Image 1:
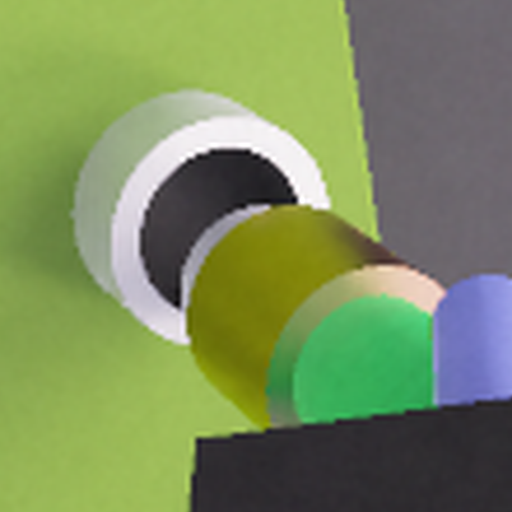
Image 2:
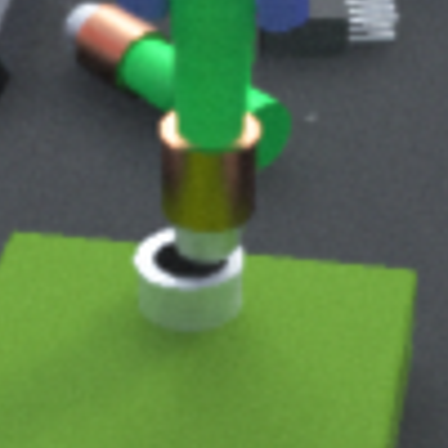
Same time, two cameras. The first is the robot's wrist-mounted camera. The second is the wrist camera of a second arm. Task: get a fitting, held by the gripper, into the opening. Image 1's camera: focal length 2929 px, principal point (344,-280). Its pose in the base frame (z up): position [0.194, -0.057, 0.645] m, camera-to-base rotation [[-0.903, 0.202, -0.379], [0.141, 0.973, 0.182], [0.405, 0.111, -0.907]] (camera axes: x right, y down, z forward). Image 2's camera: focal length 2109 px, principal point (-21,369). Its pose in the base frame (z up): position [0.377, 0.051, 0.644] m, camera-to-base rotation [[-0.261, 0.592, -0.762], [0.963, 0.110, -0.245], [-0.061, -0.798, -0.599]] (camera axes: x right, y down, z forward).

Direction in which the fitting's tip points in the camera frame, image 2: [0.04, 0.79, 0.61]
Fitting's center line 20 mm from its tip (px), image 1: (381,384)
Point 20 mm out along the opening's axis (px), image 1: (353,328)
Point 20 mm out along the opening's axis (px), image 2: (189,132)
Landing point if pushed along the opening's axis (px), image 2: (207,258)
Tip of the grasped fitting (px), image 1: (245,275)
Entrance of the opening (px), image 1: (221,232)
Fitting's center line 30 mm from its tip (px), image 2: (212,51)
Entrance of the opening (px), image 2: (189,258)
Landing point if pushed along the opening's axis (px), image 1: (232,266)

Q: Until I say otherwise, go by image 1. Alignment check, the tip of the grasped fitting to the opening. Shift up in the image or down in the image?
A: Up
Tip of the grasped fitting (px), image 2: (207,245)
